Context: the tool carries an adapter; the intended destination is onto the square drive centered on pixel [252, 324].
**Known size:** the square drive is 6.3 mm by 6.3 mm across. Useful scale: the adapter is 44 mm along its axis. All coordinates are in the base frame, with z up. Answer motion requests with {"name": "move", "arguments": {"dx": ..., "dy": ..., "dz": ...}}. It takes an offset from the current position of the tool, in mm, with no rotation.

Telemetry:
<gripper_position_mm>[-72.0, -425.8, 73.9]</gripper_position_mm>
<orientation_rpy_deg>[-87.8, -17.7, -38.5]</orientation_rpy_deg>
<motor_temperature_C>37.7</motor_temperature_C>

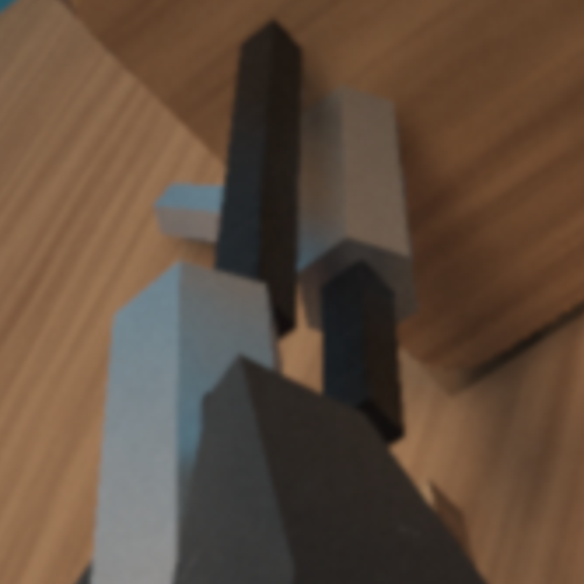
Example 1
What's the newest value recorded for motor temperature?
37.7 C
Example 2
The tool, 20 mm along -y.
{"name": "move", "arguments": {"dx": 0.0, "dy": -20.0, "dz": 0.0}}
